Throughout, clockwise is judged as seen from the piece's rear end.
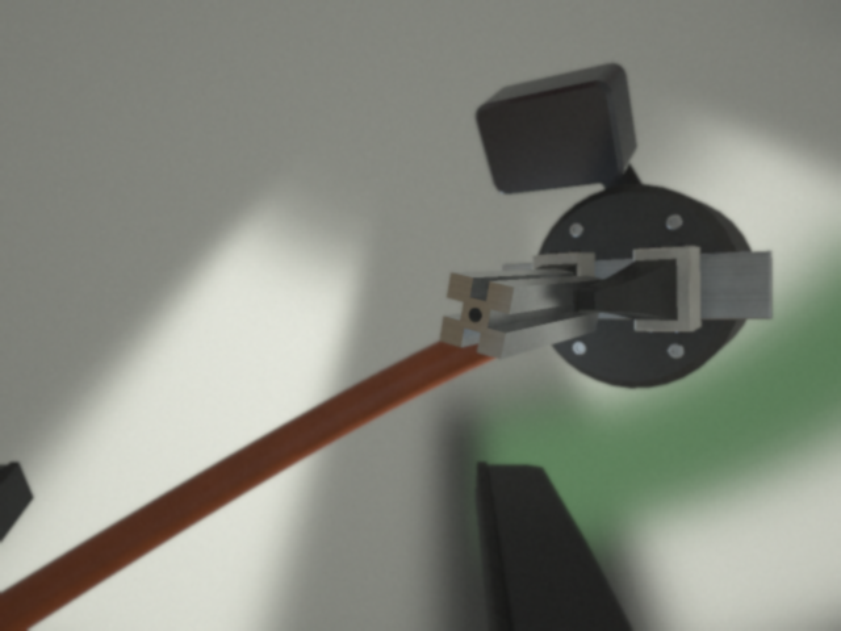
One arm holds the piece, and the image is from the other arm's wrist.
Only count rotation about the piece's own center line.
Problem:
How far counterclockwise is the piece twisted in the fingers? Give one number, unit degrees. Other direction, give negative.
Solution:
14
